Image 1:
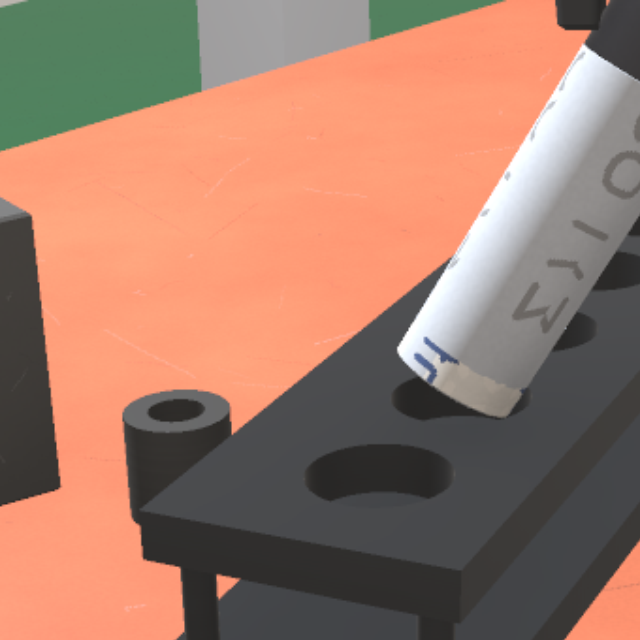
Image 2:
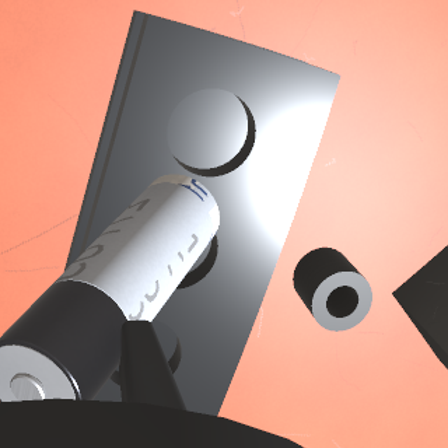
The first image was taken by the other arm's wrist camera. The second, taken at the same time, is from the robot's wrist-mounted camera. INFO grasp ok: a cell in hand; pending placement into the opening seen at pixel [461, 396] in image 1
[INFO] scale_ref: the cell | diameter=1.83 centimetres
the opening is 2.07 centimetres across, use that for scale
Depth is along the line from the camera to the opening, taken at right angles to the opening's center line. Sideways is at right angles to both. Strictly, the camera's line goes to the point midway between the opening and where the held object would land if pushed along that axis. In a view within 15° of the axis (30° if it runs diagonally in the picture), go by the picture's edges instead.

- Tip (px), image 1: [451, 383]
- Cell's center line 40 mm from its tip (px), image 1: [615, 124]
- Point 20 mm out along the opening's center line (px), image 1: [463, 265]
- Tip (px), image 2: [181, 211]
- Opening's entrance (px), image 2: [175, 249]
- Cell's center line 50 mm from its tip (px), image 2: [75, 335]
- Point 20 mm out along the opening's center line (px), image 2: [189, 282]
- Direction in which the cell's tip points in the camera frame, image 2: [0.49, -0.54, 0.69]
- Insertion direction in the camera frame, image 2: [-0.01, -0.43, 0.90]
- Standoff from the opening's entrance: 7.0 mm
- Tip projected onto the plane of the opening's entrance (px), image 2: [176, 202]
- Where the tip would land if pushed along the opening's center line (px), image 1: [451, 428]

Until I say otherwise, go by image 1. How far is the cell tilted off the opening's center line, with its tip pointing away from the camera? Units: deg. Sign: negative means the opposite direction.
-8

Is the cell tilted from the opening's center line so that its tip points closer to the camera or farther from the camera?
Closer

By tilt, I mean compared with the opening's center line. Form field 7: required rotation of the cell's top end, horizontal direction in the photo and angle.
Left, 31°

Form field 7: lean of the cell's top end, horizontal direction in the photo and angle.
Right, 31°

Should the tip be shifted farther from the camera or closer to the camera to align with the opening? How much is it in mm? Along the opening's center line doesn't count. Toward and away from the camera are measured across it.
Farther, 11.8 mm

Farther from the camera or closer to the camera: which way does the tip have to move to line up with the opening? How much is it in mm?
Farther, 11.8 mm
